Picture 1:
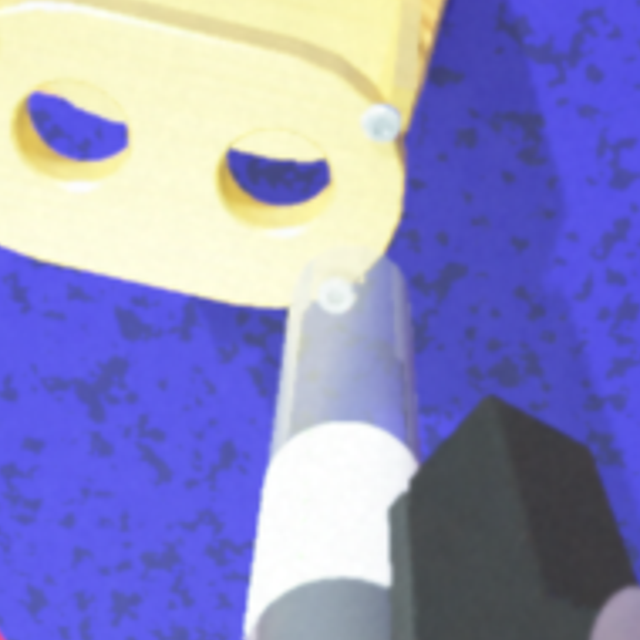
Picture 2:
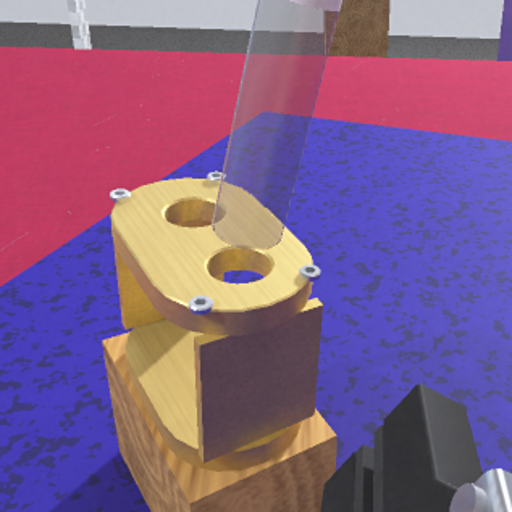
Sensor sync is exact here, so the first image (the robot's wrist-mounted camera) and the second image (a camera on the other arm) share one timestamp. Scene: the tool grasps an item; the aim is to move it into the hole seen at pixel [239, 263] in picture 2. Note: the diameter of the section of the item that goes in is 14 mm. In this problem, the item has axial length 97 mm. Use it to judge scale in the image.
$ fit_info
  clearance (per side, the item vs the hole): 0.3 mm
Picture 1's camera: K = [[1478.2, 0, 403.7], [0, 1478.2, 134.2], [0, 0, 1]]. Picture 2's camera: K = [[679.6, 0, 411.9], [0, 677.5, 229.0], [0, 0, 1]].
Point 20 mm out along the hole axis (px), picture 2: (239, 187)
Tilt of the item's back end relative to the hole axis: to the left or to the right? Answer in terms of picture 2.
Right
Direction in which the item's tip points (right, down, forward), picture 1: [-0.02, -0.26, 0.97]
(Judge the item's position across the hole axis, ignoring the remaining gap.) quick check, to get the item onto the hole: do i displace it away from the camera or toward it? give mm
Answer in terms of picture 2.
away from the camera, 12.6 mm
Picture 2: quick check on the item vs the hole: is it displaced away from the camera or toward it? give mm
toward the camera, 12.6 mm
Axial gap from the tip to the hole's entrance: 15.8 mm
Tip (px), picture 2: (246, 234)
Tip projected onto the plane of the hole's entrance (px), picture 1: (359, 231)
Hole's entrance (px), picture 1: (275, 183)
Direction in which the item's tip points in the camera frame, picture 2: [-0.29, 0.87, 0.39]
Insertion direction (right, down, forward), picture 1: [0.04, -0.44, 0.90]
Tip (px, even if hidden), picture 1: (350, 297)
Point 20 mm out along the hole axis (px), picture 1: (255, 264)
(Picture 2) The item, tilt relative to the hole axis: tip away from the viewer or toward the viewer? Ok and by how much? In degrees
4° toward
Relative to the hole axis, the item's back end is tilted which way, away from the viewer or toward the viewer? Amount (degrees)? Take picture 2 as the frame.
4° away
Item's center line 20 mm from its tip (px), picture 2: (267, 144)
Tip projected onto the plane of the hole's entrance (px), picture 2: (245, 296)
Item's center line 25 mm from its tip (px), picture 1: (348, 386)
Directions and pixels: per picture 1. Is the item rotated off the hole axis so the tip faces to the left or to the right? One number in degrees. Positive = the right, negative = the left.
-1
